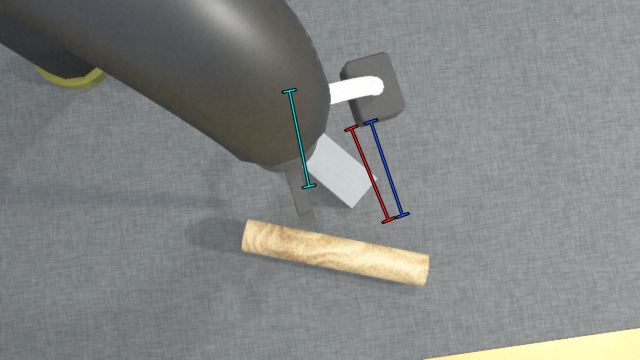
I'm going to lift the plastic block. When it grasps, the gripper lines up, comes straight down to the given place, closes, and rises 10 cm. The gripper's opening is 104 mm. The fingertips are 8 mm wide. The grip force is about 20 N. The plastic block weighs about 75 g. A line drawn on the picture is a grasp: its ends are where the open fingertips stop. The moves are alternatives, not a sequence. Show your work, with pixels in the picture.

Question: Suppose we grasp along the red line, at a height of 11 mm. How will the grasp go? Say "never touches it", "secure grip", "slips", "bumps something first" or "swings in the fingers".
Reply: Open fingertips: (351, 128) and (388, 220)
Way in: clear.
The fingers overlap it by 11 mm from their tips.
They meet a corner or a slope.
That's too steep for friction to hold.
Answer: slips

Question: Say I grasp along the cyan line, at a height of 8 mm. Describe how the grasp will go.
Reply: Open fingertips: (289, 90) and (309, 186)
Way in: clear.
The fingers overlap it by 14 mm from their tips.
They meet a corner or a slope.
That's too steep for friction to hold.
Answer: It slips out as the fingers close.
